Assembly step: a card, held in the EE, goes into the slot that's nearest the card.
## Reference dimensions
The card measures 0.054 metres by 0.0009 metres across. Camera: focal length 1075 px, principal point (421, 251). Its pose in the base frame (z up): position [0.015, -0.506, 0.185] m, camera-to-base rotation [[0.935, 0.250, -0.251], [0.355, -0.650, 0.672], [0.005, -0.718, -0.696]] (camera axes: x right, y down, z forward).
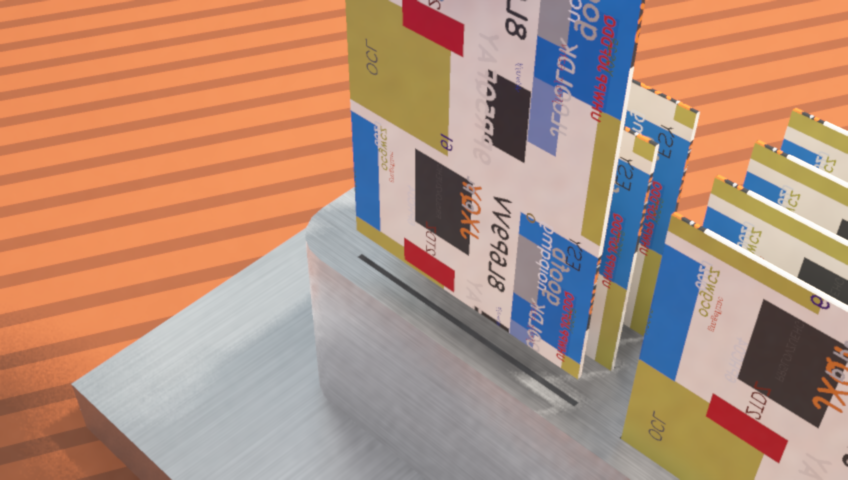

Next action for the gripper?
It's lined up and straight, so guide it straight in.

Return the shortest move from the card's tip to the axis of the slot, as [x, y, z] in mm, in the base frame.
[0.1, 0.2, 0.0]

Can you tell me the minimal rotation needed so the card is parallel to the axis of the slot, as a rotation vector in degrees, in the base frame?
[0, 0, 0]

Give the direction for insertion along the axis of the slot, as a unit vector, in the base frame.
[0.00, 0.00, -1.00]

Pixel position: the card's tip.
(461, 299)

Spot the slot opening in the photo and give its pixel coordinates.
(460, 325)

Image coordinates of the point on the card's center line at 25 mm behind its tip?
(466, 196)

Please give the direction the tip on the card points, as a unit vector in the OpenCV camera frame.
[-0.01, 0.72, 0.70]

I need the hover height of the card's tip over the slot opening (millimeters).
7

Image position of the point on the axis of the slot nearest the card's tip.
(462, 298)

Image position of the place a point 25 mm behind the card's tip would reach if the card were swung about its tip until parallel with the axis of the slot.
(466, 196)

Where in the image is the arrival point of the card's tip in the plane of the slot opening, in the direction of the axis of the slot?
(460, 325)
